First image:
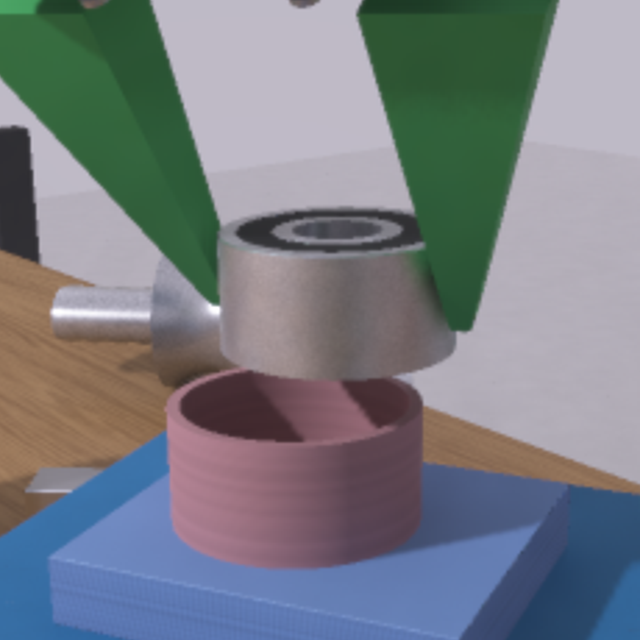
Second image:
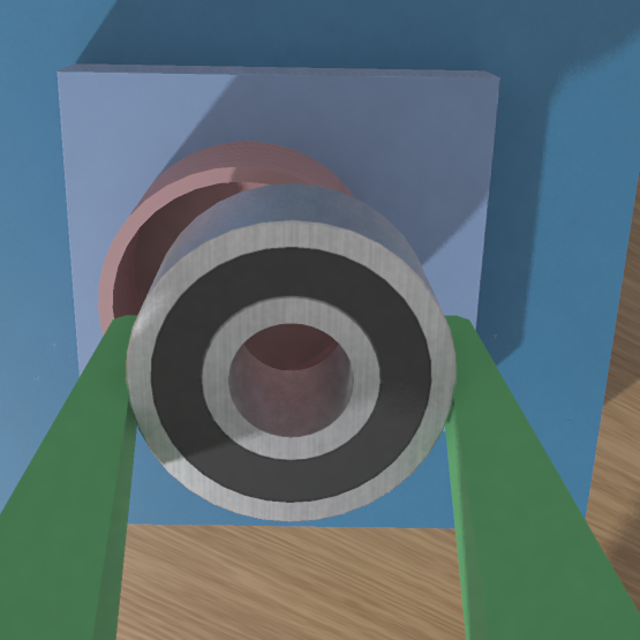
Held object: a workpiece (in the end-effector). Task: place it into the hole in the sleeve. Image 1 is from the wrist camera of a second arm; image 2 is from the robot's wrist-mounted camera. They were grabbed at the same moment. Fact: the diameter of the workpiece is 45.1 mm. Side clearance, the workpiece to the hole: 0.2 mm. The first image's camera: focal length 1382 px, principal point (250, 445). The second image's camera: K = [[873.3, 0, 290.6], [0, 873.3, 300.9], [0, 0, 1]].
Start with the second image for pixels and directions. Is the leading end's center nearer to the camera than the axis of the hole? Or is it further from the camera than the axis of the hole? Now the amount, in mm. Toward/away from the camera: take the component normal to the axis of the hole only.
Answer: Nearer, 3.1 mm
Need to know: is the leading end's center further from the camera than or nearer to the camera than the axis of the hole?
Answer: Nearer
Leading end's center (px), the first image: (337, 344)
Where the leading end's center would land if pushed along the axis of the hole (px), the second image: (291, 296)
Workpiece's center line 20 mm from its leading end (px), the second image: (291, 374)
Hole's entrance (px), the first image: (294, 401)
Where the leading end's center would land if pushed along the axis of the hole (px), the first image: (338, 402)
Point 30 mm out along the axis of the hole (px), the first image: (291, 251)
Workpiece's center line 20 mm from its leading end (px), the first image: (337, 241)
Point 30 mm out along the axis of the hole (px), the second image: (232, 384)
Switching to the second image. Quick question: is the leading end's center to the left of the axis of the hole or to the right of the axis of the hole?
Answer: Right
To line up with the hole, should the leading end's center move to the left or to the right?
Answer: Left
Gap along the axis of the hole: 11.9 mm
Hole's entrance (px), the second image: (243, 310)
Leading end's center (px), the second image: (291, 321)
